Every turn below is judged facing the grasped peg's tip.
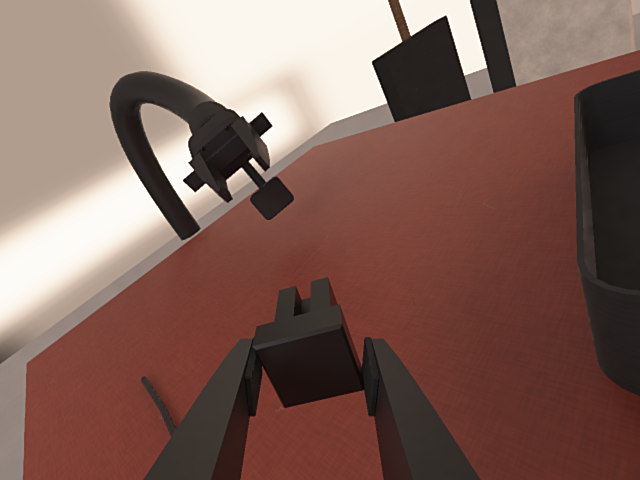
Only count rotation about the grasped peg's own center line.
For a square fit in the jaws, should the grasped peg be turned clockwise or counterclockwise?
counterclockwise
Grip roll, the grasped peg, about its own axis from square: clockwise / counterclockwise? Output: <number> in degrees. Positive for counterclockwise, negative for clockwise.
-18
